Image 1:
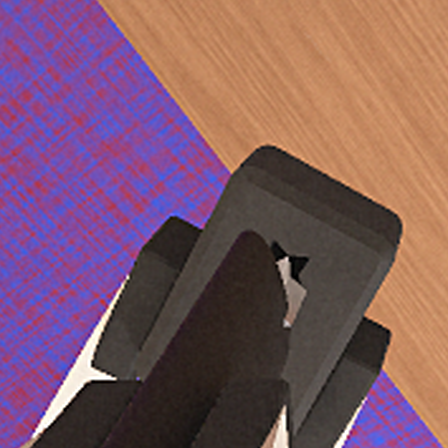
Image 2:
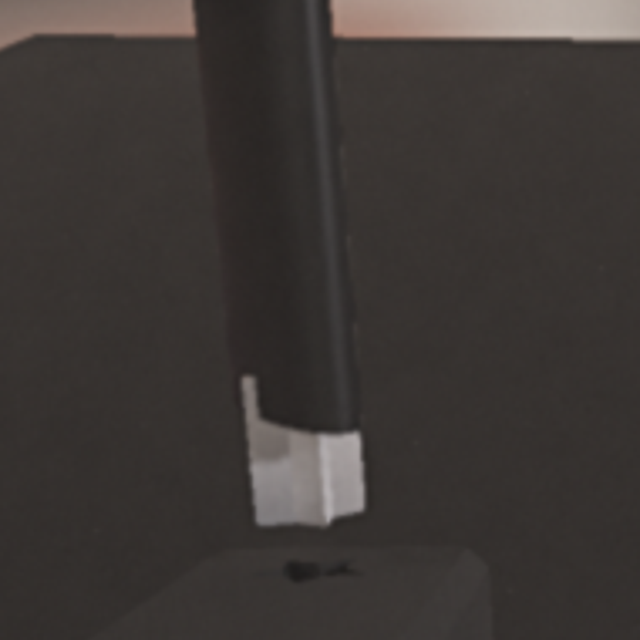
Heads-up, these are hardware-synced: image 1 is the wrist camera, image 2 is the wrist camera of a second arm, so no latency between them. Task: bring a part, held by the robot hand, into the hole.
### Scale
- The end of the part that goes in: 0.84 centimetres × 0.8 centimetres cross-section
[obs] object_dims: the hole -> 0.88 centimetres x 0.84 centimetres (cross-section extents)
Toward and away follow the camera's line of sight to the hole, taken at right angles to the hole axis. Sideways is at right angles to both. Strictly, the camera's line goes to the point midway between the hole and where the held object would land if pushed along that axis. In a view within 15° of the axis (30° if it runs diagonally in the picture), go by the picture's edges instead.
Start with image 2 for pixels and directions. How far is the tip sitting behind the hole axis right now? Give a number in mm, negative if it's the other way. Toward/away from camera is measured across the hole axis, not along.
0
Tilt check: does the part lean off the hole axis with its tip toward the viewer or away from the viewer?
away
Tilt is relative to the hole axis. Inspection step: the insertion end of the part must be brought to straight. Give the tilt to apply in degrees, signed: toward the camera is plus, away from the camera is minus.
5°
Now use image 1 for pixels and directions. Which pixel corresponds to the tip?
(273, 281)
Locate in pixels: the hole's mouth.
(279, 271)
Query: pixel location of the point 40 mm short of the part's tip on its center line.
(193, 434)
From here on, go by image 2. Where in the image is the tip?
(305, 514)
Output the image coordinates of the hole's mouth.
(310, 570)
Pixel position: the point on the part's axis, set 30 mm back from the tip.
(267, 97)
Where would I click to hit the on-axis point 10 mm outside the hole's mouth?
(299, 440)
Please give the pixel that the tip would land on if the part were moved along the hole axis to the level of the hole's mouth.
(310, 570)
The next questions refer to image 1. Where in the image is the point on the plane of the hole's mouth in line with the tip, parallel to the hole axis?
(278, 271)
